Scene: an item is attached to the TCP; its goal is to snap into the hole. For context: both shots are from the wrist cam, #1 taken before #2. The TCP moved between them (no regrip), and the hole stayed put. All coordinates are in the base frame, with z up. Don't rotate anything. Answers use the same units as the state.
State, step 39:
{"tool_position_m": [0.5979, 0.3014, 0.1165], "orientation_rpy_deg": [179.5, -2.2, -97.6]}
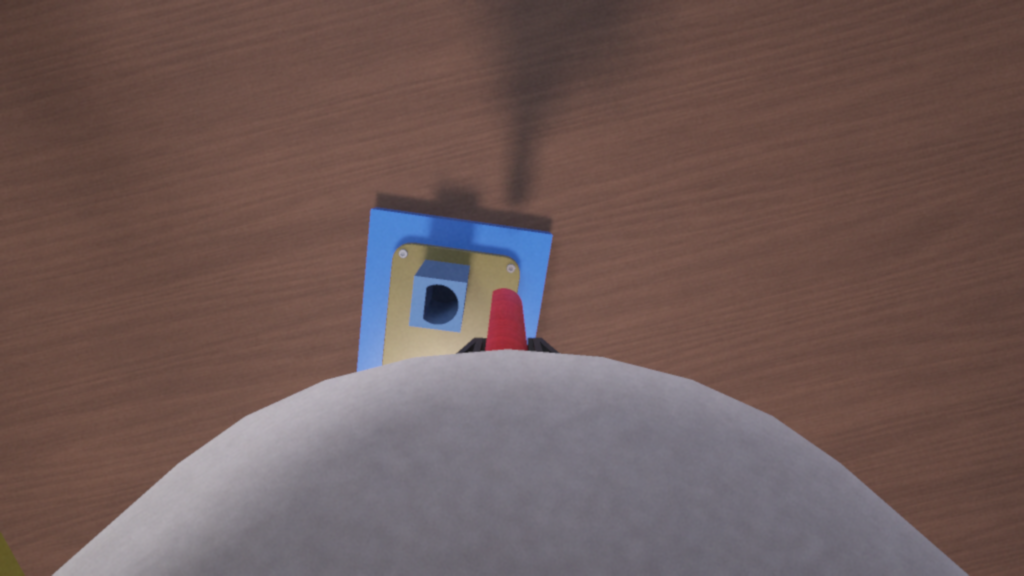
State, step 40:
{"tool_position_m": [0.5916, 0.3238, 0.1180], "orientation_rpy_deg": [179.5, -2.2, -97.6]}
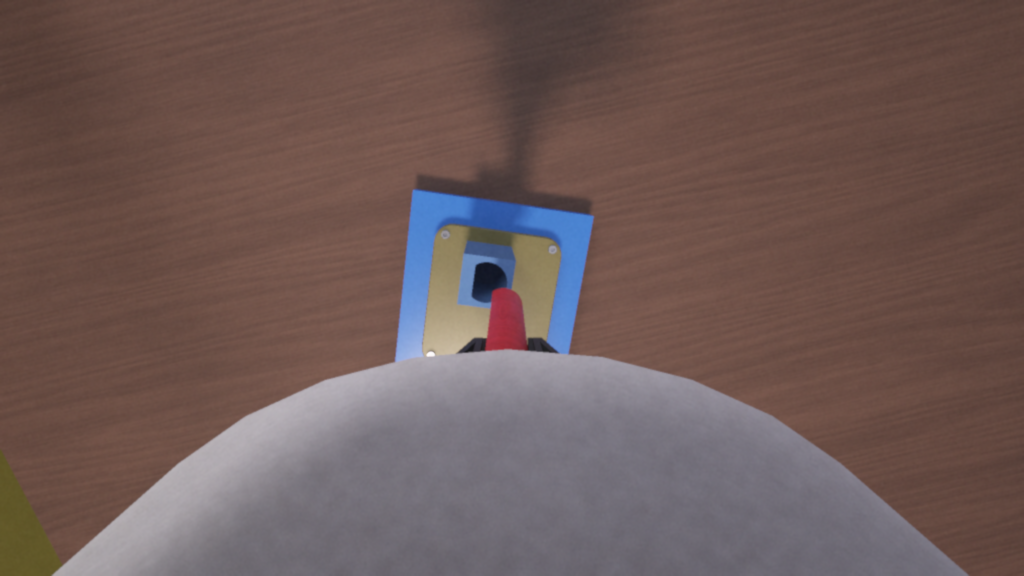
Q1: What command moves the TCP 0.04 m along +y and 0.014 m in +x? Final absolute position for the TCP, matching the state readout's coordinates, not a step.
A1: [0.6056, 0.3638, 0.1180]
